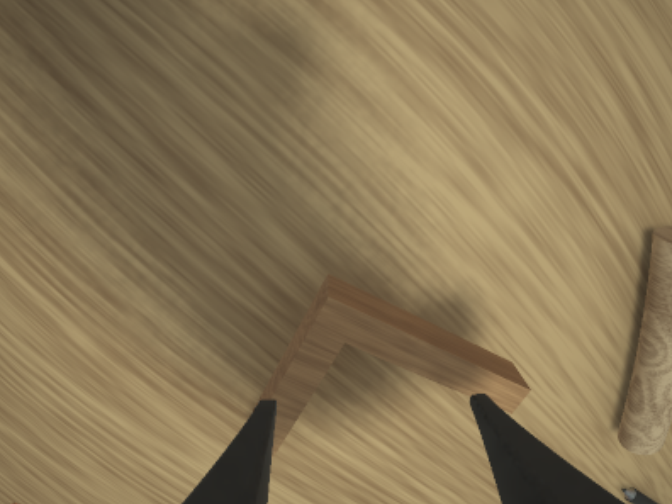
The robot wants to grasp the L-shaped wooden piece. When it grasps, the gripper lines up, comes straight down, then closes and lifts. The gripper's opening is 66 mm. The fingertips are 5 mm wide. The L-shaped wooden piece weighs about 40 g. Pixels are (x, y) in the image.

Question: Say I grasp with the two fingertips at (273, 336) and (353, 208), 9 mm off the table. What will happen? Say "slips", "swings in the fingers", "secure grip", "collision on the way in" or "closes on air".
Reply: closes on air
